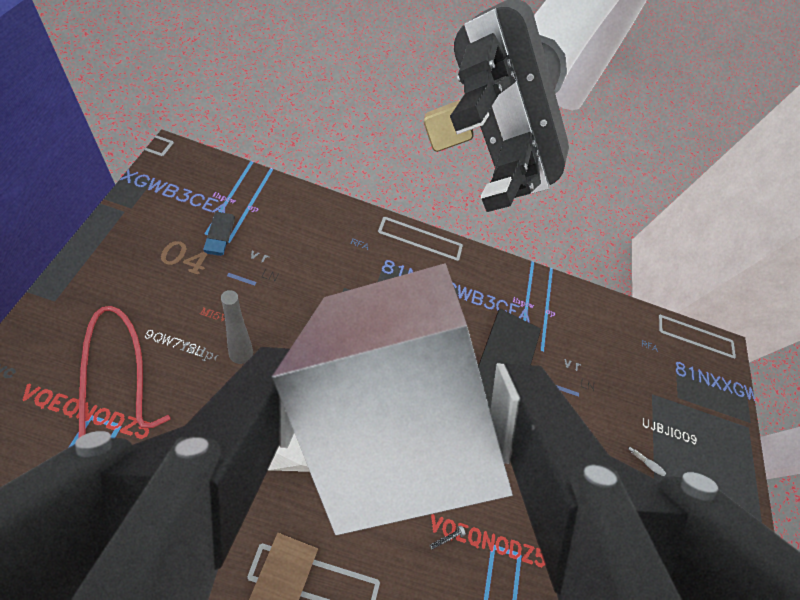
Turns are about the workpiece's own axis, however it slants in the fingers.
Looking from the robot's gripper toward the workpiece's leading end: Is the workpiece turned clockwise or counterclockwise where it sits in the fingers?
counterclockwise
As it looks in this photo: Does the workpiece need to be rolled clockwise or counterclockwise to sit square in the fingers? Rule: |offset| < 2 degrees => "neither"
clockwise
